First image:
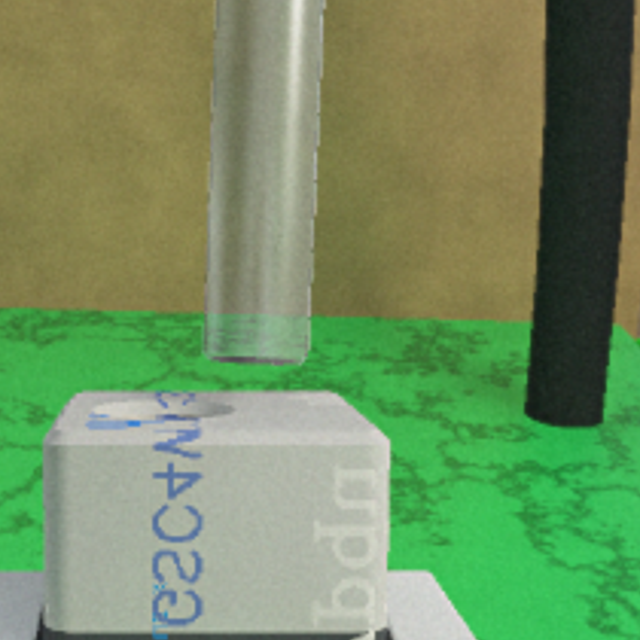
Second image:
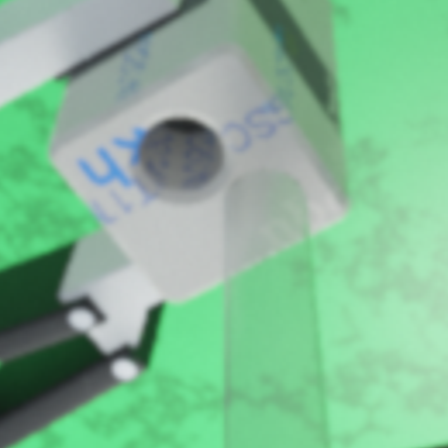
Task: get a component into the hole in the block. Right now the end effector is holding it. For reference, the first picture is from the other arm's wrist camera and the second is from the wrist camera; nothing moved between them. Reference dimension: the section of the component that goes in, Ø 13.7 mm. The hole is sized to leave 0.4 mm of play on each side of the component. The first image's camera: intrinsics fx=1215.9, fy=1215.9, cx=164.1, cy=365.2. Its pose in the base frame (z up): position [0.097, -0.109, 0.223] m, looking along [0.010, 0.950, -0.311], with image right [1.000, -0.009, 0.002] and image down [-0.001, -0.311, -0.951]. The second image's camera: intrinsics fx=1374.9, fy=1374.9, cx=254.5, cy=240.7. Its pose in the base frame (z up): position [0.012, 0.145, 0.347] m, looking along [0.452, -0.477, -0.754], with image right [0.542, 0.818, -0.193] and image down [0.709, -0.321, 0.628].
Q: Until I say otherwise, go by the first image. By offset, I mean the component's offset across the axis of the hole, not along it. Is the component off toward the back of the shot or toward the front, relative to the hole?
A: Toward the back

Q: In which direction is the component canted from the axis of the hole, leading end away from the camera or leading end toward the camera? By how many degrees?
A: 1° toward

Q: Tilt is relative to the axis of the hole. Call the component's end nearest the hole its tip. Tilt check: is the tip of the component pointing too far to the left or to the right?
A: left
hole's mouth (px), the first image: (164, 409)
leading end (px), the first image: (254, 360)
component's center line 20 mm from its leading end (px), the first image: (261, 205)
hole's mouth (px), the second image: (180, 159)
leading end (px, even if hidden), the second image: (265, 202)
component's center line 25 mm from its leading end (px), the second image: (269, 293)
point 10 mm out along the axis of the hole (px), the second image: (177, 190)
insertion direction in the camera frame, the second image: [0.01, -0.54, 0.84]
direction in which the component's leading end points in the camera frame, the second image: [-0.02, -0.56, 0.83]
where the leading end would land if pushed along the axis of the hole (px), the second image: (265, 186)
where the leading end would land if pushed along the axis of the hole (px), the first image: (254, 399)
